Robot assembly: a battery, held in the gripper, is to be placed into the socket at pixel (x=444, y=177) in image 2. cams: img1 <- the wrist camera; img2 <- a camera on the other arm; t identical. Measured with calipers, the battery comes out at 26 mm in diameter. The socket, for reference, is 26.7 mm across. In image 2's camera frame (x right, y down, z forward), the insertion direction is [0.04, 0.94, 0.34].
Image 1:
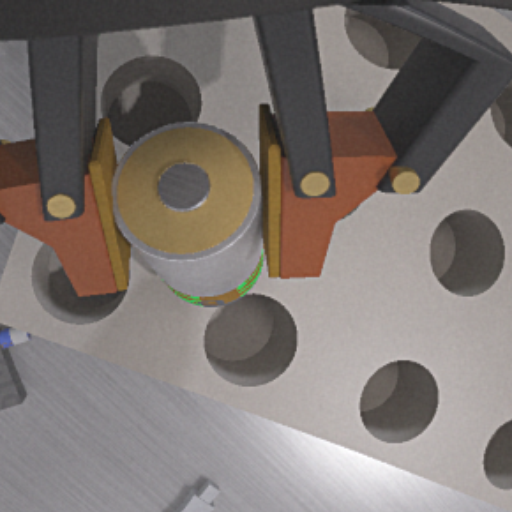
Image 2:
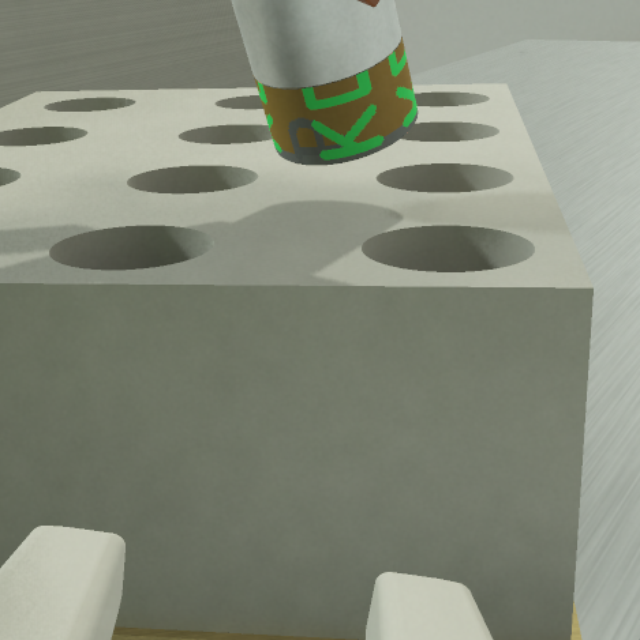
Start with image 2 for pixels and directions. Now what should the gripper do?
Swing the battery's rear end 12° right and 17° farther from the camera, pivoting on its tip. Shift the battery 18.2 mm right and 20.6 mm farther from the camera. Then slide it straight in.
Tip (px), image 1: (211, 256)
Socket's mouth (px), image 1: (251, 340)
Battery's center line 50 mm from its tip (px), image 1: (184, 188)
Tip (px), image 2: (345, 128)
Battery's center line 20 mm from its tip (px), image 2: (319, 24)
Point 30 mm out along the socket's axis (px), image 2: (447, 19)
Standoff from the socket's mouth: 13.5 mm
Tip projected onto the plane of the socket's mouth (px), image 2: (346, 203)
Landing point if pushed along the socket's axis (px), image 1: (205, 253)
